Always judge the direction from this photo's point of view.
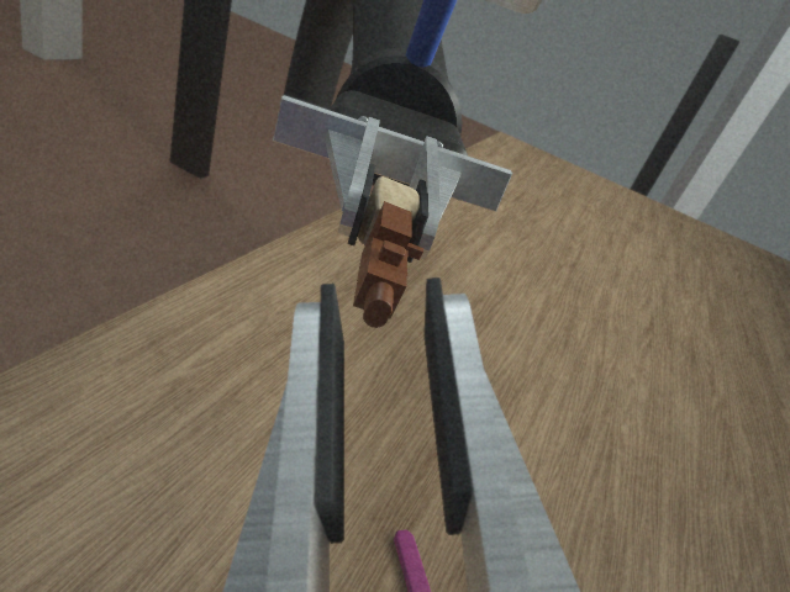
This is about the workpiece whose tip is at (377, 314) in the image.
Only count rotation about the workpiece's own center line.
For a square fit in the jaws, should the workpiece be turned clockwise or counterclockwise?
counterclockwise
